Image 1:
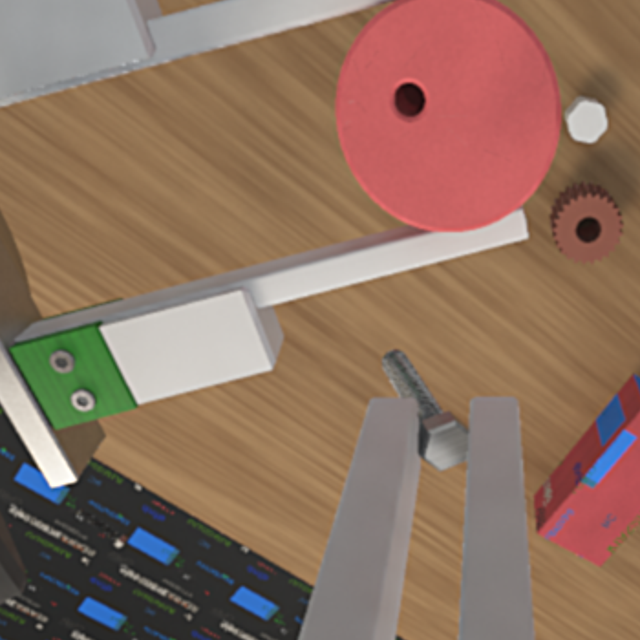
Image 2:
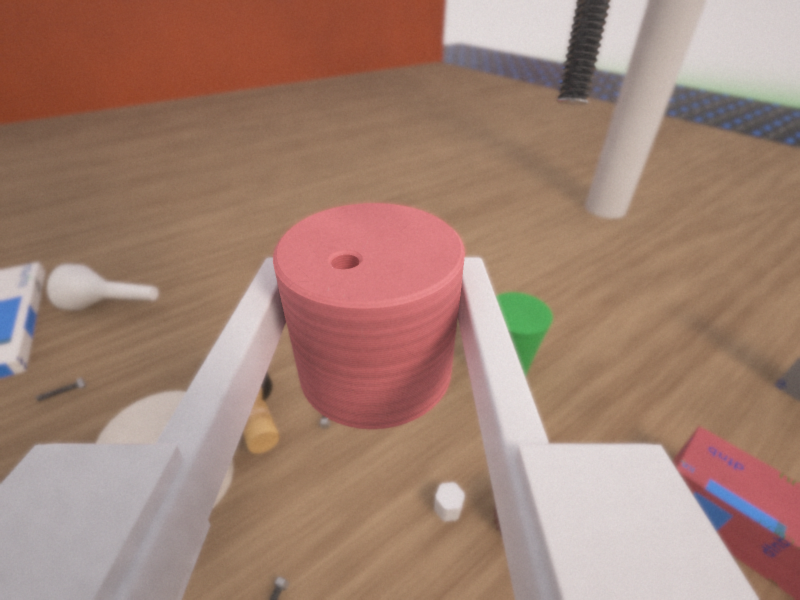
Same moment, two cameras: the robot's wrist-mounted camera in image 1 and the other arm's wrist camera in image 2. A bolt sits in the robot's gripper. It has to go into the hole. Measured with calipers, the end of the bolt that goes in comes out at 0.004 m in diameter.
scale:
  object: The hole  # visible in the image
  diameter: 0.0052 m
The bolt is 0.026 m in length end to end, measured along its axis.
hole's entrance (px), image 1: (409, 100)
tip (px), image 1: (394, 361)
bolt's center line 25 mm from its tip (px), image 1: (445, 443)
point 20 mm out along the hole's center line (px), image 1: (396, 117)
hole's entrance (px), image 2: (344, 259)
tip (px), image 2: (571, 103)
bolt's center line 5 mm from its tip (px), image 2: (581, 58)
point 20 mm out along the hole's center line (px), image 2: (334, 148)
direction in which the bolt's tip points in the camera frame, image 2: [-0.10, 0.94, 0.33]
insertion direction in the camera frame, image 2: [0.00, 0.78, 0.63]
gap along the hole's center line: 28.6 mm
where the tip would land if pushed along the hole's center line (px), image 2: (528, 287)
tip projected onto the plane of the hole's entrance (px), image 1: (410, 297)
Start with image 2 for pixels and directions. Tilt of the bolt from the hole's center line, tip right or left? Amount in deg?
left, 4°
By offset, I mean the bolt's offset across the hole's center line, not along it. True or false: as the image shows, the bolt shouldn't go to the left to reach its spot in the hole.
False
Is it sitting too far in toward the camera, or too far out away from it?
Too far in toward the camera
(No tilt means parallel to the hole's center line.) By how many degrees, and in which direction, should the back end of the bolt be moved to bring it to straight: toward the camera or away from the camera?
20°, toward the camera
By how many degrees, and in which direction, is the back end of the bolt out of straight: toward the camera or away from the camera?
20°, away from the camera
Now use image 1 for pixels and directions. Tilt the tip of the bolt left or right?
Right
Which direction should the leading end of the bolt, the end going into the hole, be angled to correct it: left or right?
right
